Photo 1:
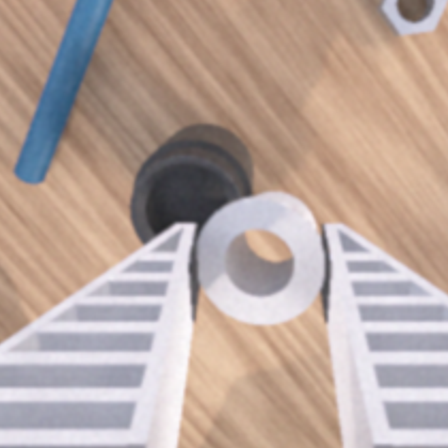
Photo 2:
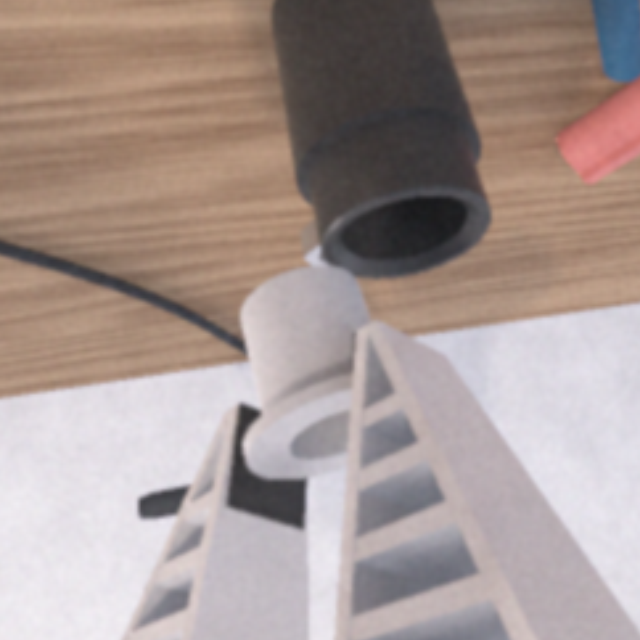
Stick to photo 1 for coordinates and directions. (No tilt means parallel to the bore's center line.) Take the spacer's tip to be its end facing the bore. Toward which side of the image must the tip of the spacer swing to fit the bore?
Left
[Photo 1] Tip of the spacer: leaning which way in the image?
Right
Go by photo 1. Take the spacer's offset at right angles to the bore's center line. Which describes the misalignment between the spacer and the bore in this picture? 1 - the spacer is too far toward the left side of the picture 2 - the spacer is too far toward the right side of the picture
2
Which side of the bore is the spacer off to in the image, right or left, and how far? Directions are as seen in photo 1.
Right, 21.0 mm
